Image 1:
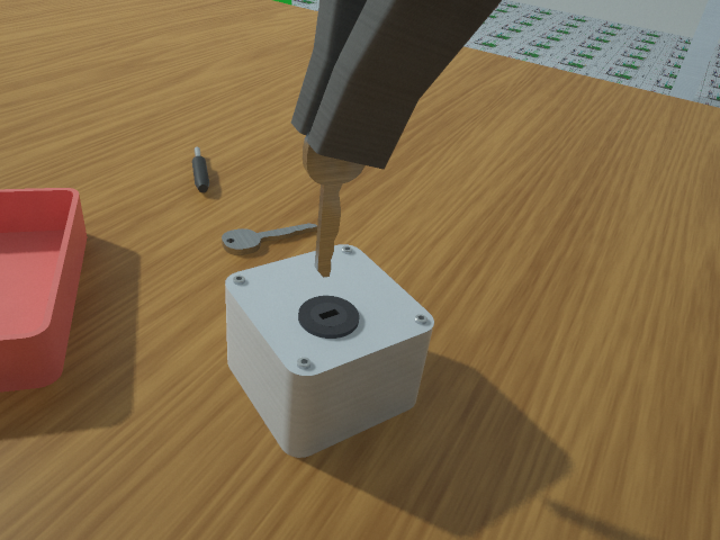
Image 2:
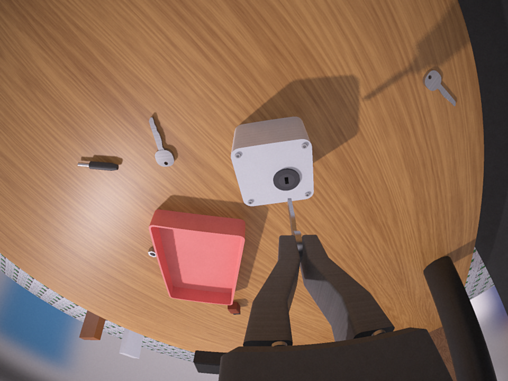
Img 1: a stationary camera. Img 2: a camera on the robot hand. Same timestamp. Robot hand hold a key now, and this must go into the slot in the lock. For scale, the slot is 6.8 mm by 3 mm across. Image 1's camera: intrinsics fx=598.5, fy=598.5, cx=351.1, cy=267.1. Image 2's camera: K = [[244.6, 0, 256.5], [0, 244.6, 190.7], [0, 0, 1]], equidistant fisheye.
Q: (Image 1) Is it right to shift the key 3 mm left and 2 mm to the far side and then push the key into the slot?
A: Not yet. That move goes the wrong way. Roll the key 10.0° counterclockwise, as seen from its back end. Move the key 3 mm right and 2 mm to the far side. Then slide it straight in.
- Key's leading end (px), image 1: (324, 274)
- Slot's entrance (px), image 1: (328, 314)
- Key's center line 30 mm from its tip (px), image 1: (332, 192)
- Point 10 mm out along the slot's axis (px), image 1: (331, 291)
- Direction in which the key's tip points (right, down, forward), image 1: [-0.10, 0.81, 0.58]
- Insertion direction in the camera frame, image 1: [-0.10, 0.81, 0.57]
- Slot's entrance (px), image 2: (286, 180)
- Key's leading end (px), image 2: (289, 199)
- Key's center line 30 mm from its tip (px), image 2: (294, 231)
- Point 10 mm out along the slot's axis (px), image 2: (287, 189)
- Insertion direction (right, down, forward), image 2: [0.00, -0.66, 0.75]
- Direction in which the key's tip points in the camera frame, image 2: [-0.01, -0.66, 0.75]
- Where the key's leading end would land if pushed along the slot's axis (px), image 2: (287, 183)
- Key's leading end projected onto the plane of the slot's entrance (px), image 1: (321, 316)
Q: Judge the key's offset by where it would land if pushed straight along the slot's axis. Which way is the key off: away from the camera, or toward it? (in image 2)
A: away
